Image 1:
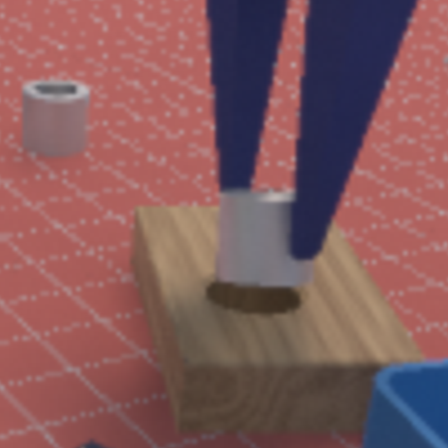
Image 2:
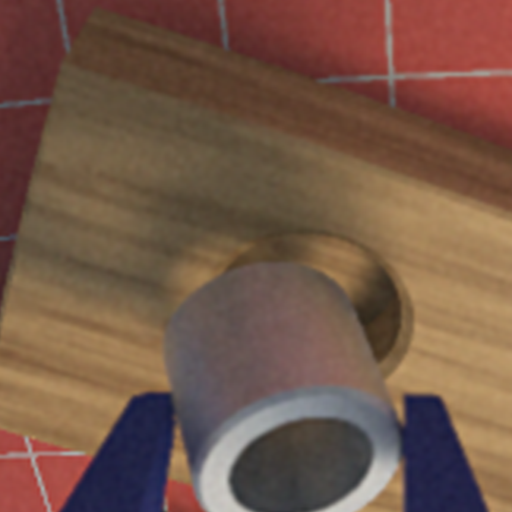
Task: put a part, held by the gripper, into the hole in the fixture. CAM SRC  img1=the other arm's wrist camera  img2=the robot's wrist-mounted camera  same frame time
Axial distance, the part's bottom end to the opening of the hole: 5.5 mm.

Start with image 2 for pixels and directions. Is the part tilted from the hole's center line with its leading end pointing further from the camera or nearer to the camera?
Nearer

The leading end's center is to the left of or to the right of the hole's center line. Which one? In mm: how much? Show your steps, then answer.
Leading end at (259, 339), hole at (306, 322)
Gap along the axis ≈ 5.5 mm
Pushed straight in, it lands at (263, 312)
Its miss has a component of 43.5 px to the left
Scale that way ≈ 8.16 px/mm
Offset = 43.5 / 8.16 = 5.3 mm
Final answer: Left, 5.3 mm

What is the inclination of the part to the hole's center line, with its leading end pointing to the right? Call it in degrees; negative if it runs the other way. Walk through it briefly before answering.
Leading end at (259, 339)
20 mm back along its center line: (300, 464)
If it were straight, that would be at (244, 453)
The difference has a component of 56.0 px to the right
At about 9.42 px/mm, that's 56.0 / 9.42 = 5.9 mm
Its back end leans asin(5.9 / 20) = 17° that way, so its leading end points to the left
Final answer: -17
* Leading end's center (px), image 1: (263, 279)
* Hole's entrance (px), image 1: (254, 290)
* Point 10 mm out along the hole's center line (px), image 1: (259, 253)
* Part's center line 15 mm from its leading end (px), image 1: (267, 217)
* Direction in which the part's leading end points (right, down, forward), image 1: [-0.02, 0.97, 0.23]
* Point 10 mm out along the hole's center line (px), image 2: (301, 372)
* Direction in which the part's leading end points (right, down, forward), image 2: [-0.29, -0.68, 0.67]
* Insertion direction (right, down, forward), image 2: [-0.01, -0.62, 0.78]
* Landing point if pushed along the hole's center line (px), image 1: (260, 300)
